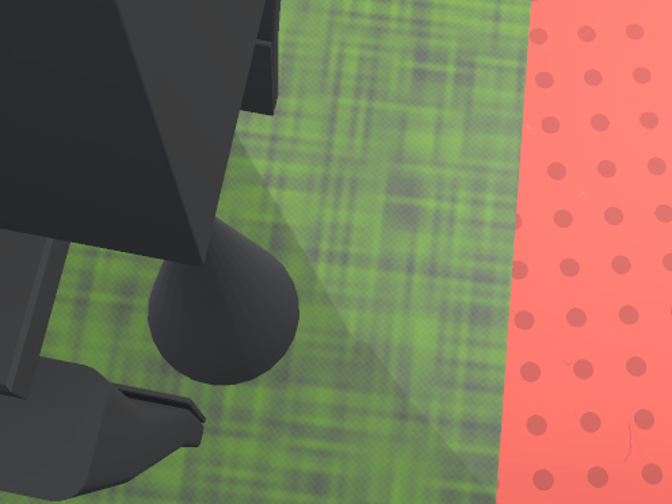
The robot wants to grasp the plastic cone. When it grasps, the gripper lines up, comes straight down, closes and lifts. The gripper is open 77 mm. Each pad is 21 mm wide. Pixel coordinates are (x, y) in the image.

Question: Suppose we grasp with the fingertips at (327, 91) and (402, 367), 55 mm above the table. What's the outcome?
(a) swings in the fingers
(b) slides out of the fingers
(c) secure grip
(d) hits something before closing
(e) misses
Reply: e
